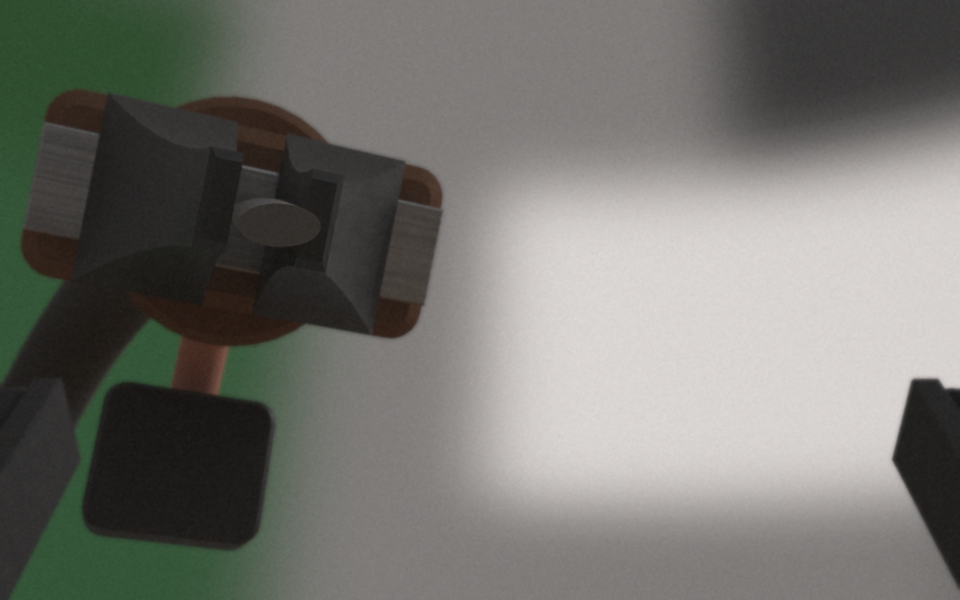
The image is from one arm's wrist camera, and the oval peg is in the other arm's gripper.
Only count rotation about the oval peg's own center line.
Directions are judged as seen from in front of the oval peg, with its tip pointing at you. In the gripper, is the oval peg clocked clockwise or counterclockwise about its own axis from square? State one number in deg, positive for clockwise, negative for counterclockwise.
-9.9
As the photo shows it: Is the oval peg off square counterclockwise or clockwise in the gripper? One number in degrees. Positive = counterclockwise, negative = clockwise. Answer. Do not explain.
9.9
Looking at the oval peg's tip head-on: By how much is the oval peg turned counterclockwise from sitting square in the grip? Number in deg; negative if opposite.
9.9
